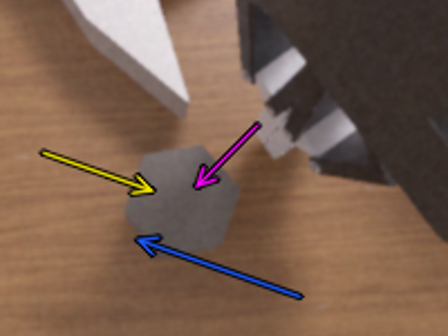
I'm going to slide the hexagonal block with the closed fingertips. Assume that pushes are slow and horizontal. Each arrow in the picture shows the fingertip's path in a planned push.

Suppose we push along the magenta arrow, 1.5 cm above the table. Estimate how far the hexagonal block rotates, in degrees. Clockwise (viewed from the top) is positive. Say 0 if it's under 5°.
0
